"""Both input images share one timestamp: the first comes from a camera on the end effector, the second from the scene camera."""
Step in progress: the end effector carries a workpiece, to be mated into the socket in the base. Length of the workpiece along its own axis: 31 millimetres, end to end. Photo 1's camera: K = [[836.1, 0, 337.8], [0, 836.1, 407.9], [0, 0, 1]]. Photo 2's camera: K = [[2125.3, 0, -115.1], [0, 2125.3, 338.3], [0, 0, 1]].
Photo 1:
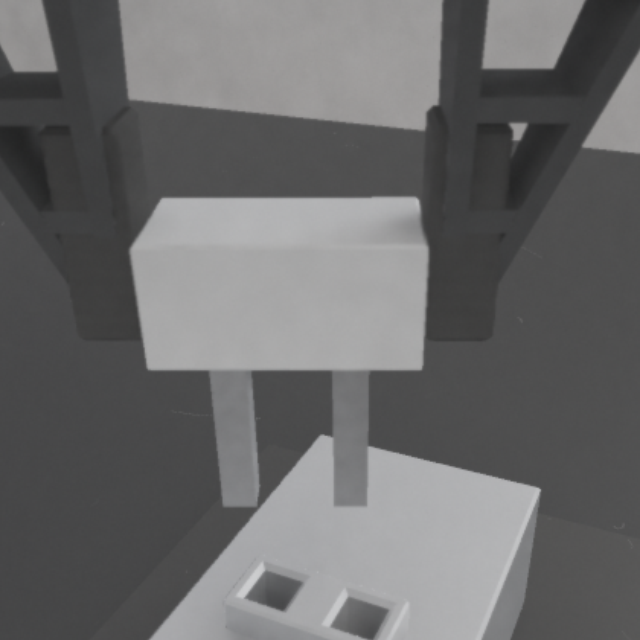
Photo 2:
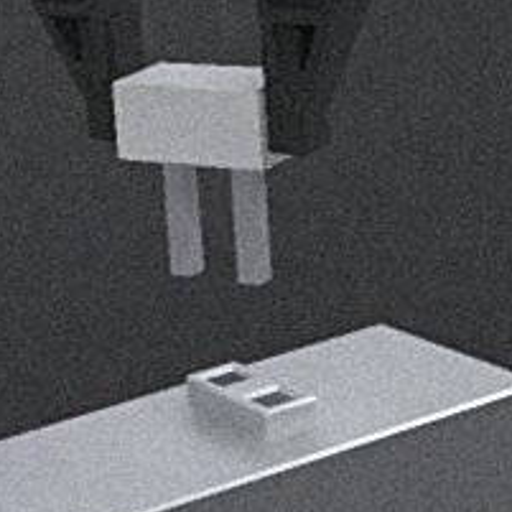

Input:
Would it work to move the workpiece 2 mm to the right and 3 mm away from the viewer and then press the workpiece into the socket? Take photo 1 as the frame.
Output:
Not yet. Twist the workpiece 23° clockwise, as seen from its rear end. Then make that move, and guide it straight in.
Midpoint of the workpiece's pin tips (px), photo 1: (296, 496)
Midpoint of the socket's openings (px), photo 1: (315, 599)
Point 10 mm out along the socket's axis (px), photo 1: (314, 538)
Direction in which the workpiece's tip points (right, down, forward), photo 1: [0.01, 0.85, 0.53]
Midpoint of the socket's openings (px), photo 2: (249, 385)
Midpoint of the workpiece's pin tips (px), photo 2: (220, 276)
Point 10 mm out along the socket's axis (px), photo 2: (245, 325)
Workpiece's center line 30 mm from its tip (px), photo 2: (207, 85)
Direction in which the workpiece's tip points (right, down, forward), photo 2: [0.12, 0.94, 0.33]
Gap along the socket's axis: 19 mm
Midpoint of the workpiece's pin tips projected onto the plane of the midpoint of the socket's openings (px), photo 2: (228, 392)
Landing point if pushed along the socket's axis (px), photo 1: (301, 620)
